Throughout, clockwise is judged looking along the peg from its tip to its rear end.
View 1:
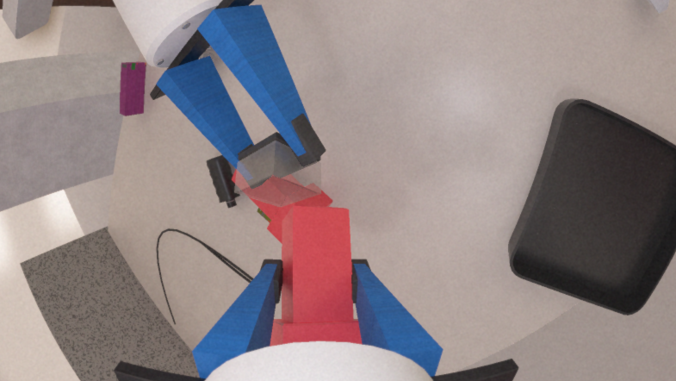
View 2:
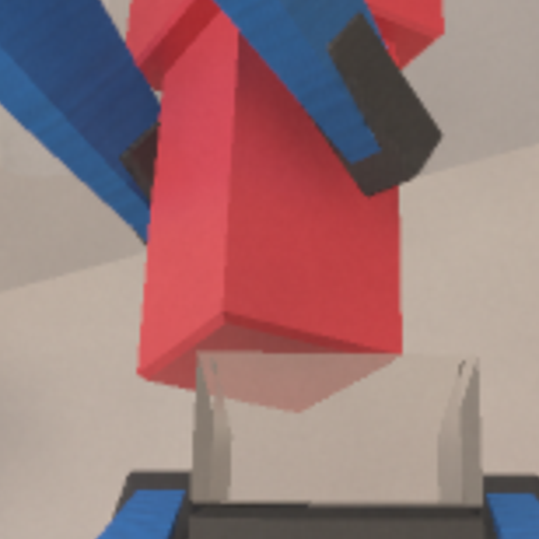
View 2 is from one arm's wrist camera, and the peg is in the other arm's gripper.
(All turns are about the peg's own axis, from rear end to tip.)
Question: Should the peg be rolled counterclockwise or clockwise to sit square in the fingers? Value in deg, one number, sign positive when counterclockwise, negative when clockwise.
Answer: -16
